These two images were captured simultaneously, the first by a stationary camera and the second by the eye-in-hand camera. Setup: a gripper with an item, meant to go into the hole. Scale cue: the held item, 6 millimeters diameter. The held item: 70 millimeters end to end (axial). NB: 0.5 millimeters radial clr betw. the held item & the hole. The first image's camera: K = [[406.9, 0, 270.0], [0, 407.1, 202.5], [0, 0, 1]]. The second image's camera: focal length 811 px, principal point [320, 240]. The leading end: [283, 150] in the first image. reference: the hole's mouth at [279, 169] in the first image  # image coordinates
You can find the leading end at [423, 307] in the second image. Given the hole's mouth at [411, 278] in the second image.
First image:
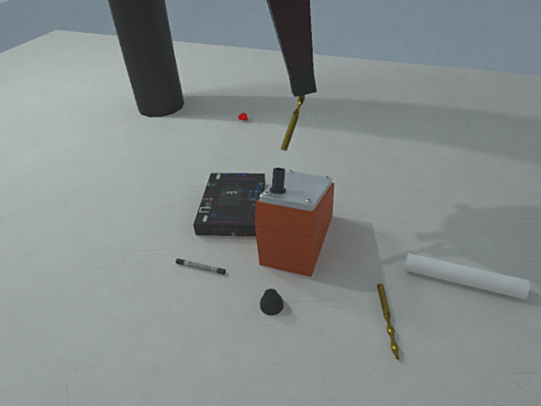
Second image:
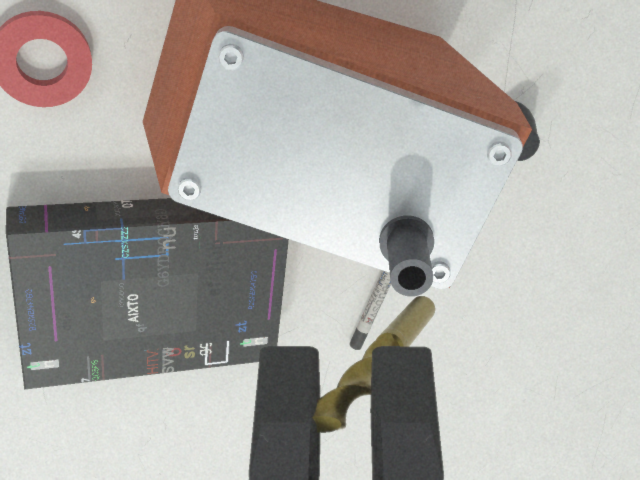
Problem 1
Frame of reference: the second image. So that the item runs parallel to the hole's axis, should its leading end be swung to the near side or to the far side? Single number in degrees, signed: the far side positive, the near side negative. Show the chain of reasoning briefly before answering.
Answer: Leading end at [423, 307]
50 mm back along its center line: [361, 380]
If it were straight, that would be at [447, 462]
The difference has a component of 74.7 px to the near side
At about 4.45 px/mm, that's 74.7 / 4.45 = 16.8 mm
Its rear end leans asin(16.8 / 50) = 20° that way, so its leading end points to the far side
Final answer: -20
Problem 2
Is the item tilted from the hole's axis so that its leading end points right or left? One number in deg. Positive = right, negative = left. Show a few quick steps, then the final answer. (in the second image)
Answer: Leading end at [423, 307]
50 mm back along its center line: [361, 380]
If it were straight, that would be at [447, 462]
The difference has a component of 72.5 px left
At about 5.73 px/mm, that's 72.5 / 5.73 = 12.7 mm
Its rear end leans asin(12.7 / 50) = 15° that way, so its leading end points right
Final answer: 15
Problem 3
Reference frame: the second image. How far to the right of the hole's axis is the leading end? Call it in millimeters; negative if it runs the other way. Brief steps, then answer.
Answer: Leading end at [423, 307], hole at [411, 278]
Gap along the axis ≈ 17.7 mm
Pushed straight in, it lands at [416, 269]
Its miss has a component of 6.4 px right
Scale that way ≈ 4.01 px/mm
Offset = 6.4 / 4.01 = 1.6 mm
Final answer: 1.6
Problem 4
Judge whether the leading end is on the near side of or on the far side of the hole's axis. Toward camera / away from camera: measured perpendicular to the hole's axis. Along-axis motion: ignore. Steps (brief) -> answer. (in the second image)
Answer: The second image: leading end at [423, 307], hole at [411, 278]
The first image: leading end at [283, 150], hole at [279, 169]
Let g be the gap along the axis, d the offset away from the second image's camera, and s the offset to the right in the second image
s ≈ 1.6 mm
In the second image it looks 7.1 mm out along the axis: 0.52 g + 0.86 d - 0.01 s = 7.1
In the first image it looks 16.7 mm out along the axis: 0.96 g - 0.07 d - 0.28 s = 16.7
Solving: g = 17.7 mm, d = -2.4 mm
Final answer: Near side
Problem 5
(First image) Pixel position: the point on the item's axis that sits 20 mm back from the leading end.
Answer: [291, 128]
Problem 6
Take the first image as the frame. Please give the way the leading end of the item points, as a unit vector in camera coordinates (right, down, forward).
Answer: [-0.33, 0.94, 0.04]
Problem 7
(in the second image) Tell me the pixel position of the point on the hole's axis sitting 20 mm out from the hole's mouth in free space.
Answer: [418, 322]
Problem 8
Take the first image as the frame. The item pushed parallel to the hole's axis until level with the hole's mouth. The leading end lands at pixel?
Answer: [282, 169]
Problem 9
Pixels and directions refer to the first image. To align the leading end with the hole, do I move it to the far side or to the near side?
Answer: Far side
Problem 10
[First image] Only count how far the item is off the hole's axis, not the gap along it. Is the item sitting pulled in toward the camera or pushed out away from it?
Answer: Pulled in toward the camera, 1.0 mm.
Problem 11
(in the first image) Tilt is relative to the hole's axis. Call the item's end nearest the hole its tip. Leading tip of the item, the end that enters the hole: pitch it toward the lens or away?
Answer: Away
